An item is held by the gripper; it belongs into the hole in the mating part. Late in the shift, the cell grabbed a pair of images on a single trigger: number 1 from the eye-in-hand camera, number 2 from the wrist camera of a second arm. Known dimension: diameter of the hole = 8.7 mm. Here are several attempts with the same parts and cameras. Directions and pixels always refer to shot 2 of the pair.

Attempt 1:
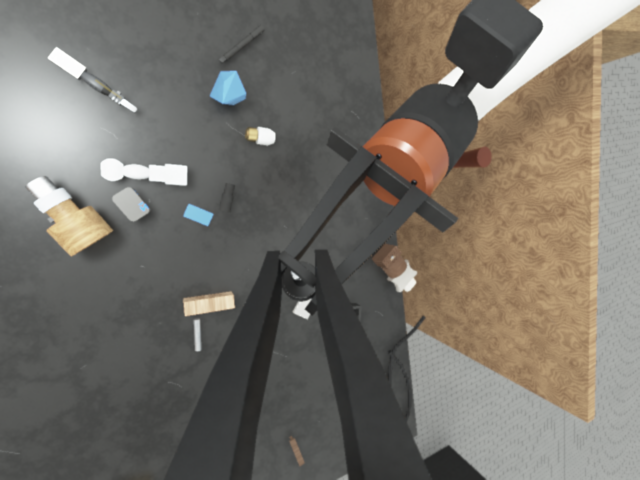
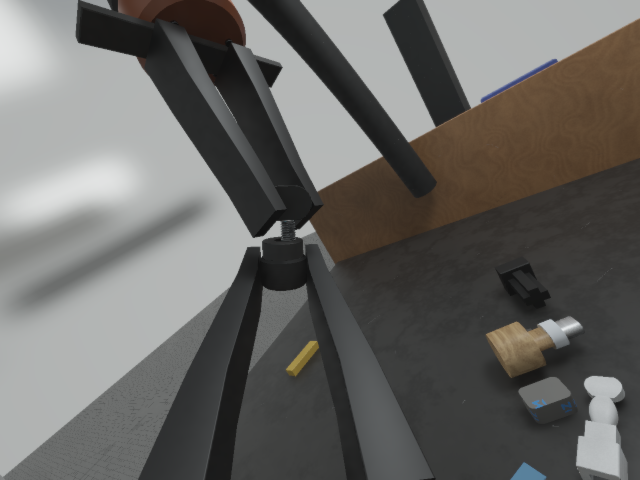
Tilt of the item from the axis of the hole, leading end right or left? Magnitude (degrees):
0°
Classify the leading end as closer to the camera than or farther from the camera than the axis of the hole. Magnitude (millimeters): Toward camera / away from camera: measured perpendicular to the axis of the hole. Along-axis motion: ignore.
closer, 2 mm
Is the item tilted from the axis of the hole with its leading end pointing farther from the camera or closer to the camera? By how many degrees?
0°
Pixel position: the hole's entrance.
x=282, y=239

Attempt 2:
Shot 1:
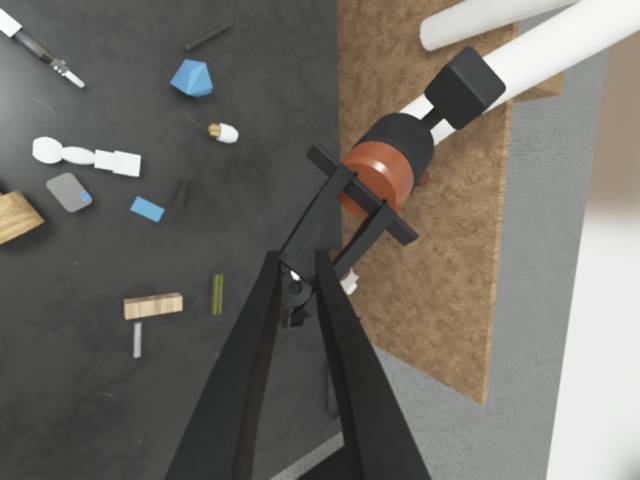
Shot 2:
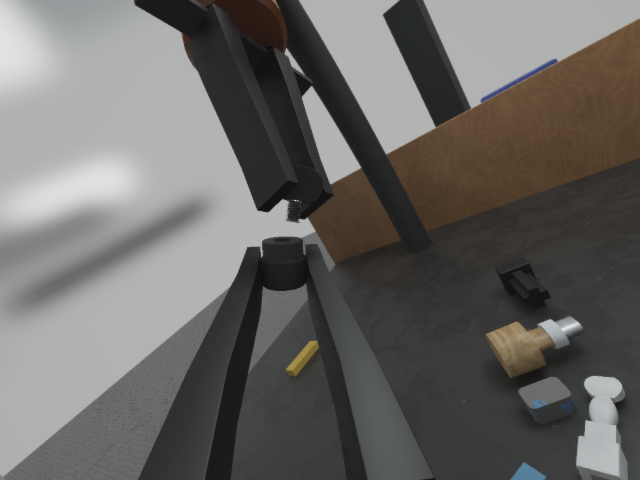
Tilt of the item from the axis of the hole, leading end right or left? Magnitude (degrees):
left, 11°
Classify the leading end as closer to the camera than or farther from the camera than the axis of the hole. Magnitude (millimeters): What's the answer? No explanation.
closer, 6 mm
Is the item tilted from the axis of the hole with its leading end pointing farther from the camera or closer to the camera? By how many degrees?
closer, 9°
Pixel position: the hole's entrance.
x=282, y=239
